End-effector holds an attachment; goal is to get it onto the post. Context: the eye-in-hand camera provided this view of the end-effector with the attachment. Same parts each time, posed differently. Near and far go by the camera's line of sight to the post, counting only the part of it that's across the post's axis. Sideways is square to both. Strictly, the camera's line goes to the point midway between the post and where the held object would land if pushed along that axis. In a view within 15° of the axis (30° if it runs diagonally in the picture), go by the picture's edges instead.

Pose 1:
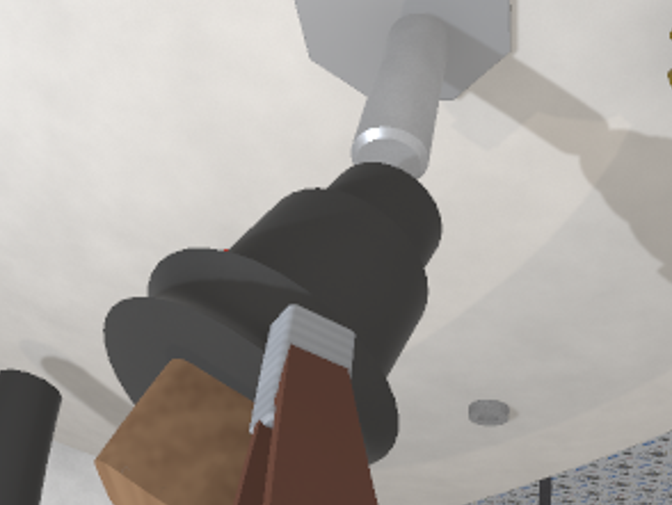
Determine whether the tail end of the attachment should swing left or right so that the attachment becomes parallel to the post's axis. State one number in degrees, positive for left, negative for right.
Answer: -18
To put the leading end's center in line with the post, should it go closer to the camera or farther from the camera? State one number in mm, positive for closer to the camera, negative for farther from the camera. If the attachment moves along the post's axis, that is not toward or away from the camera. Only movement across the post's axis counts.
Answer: 1.1
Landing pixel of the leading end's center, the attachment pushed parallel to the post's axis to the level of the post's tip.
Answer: (395,167)

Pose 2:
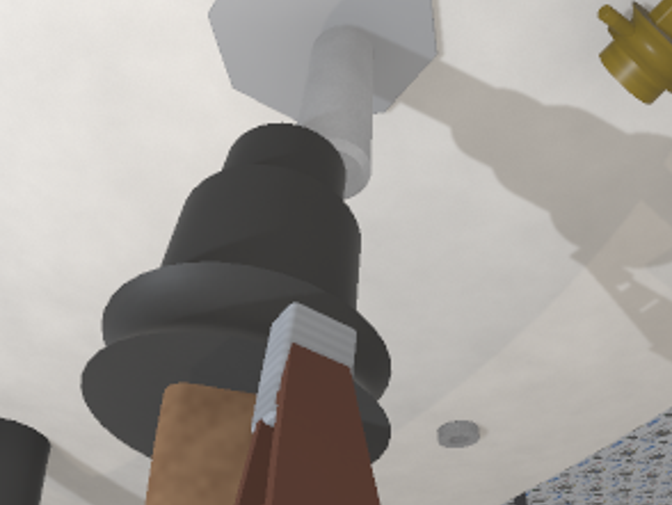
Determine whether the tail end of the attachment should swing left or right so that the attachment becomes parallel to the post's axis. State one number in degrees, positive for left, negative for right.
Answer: -3
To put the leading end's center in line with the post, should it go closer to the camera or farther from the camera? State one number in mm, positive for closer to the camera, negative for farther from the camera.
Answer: -1.4
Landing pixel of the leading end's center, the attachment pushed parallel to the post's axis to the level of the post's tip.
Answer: (286,167)

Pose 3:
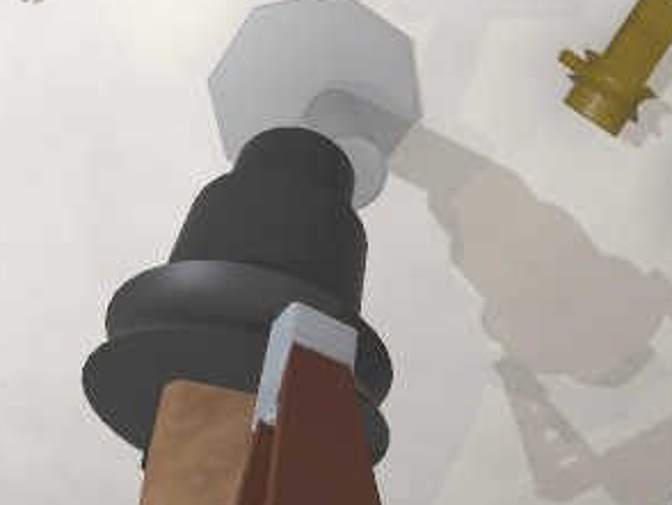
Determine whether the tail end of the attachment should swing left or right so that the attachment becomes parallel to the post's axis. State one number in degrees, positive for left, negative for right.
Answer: -13
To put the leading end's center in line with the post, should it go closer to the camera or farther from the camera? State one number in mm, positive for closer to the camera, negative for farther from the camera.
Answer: -4.4
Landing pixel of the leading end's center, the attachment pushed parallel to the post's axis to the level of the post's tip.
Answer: (294,169)

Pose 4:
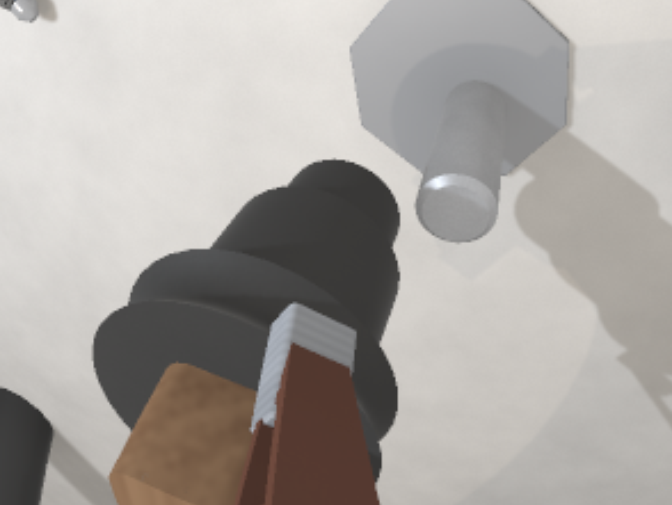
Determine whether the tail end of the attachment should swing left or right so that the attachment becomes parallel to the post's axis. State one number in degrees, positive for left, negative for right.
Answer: -3
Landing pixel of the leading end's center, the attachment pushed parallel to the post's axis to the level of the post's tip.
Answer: (345,204)

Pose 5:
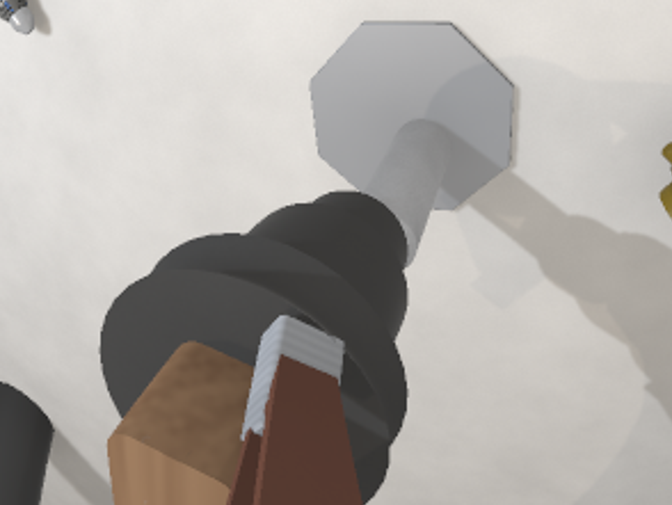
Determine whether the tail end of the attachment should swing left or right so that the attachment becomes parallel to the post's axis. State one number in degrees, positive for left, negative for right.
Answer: -5
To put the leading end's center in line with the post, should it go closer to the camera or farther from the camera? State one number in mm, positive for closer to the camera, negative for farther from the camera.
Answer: -2.3
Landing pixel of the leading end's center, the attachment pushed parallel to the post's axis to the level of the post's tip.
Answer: (358,231)

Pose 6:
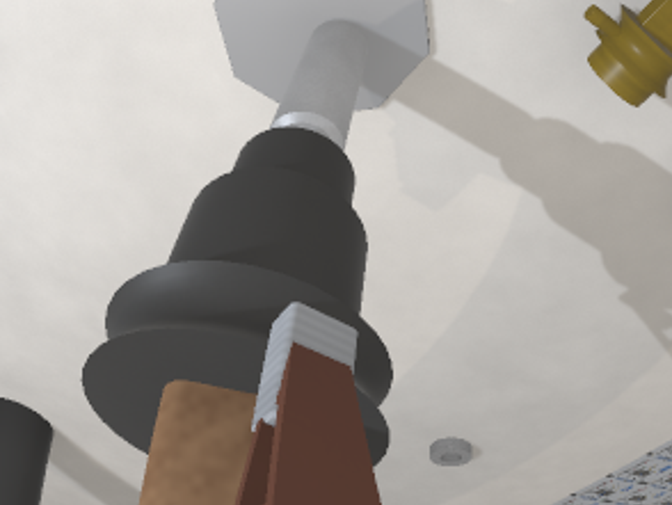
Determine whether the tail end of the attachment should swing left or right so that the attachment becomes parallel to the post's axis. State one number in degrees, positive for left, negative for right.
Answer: 0
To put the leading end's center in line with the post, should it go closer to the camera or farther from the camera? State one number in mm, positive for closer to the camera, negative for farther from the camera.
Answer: 0.0
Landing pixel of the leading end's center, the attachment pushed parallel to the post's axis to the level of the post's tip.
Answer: (303,150)

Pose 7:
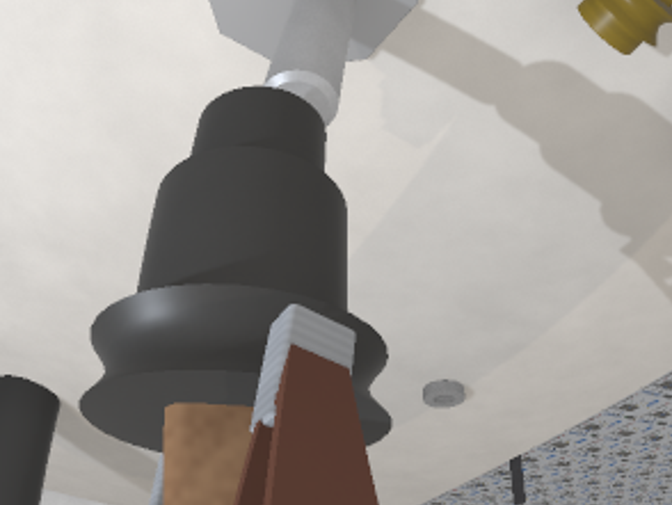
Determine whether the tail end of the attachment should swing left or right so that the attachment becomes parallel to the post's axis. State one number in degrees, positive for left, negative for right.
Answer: 5
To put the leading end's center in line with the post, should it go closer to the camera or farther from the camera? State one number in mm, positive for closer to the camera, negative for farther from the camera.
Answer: -4.6
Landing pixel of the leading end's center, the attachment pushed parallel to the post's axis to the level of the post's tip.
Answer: (275,88)

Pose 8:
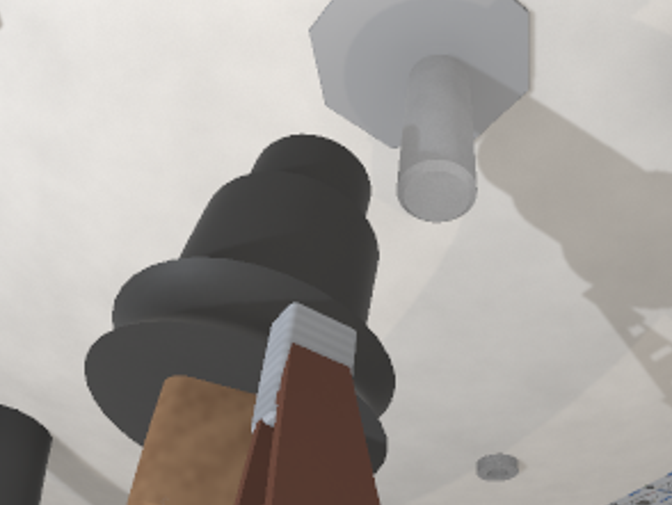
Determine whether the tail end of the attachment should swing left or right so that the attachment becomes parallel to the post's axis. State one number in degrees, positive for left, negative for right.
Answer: -4
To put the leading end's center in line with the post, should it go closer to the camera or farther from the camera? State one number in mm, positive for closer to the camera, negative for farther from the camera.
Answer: -2.4
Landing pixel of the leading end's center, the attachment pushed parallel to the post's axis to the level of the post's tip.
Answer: (314,173)
